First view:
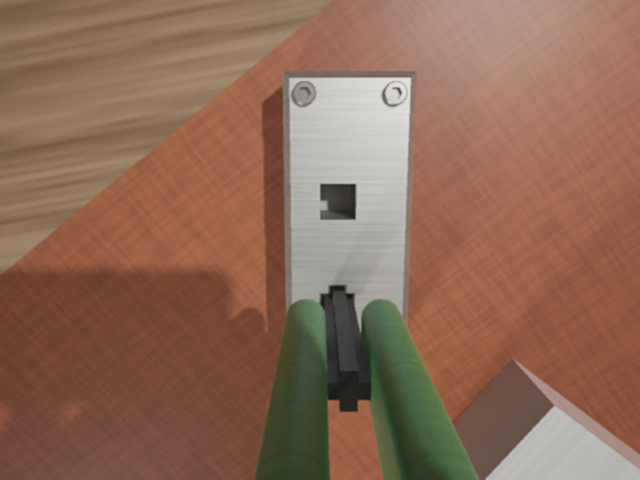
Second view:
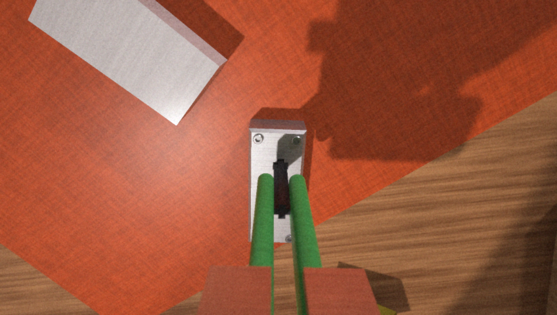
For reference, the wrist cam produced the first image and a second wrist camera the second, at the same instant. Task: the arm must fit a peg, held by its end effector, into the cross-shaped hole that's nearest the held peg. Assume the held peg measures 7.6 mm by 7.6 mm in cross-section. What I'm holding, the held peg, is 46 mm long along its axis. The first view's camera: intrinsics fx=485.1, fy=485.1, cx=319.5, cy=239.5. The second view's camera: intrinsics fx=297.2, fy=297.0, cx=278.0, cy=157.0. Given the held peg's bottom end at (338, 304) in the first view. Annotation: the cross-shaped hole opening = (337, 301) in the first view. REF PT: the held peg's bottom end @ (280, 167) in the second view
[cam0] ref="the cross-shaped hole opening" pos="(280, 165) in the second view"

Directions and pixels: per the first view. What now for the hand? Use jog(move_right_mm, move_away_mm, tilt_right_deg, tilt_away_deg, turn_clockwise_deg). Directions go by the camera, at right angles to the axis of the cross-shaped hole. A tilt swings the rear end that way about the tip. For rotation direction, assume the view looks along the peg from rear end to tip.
jog(-0.3, -0.2, 0, 0, 0)
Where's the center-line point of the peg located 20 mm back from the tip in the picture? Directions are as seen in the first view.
(342, 334)
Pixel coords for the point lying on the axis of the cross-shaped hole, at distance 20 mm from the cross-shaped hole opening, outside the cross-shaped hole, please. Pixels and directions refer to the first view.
(340, 330)
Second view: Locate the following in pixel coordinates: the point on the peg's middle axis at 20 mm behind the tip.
(280, 183)
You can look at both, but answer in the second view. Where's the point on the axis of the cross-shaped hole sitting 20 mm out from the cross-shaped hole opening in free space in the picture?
(281, 182)
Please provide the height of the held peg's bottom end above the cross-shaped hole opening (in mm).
1.9
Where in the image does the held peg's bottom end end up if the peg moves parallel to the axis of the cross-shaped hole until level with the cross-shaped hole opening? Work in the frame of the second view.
(280, 165)
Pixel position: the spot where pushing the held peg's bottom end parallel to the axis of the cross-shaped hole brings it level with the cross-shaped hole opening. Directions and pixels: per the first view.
(338, 302)
